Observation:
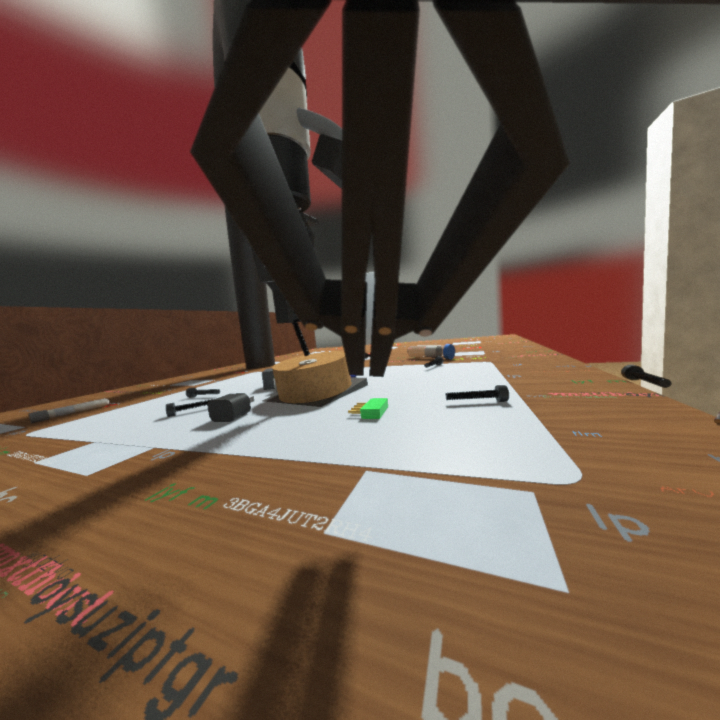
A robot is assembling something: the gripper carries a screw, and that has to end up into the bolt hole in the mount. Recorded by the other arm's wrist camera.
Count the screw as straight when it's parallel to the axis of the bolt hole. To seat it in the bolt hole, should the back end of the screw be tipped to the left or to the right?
right
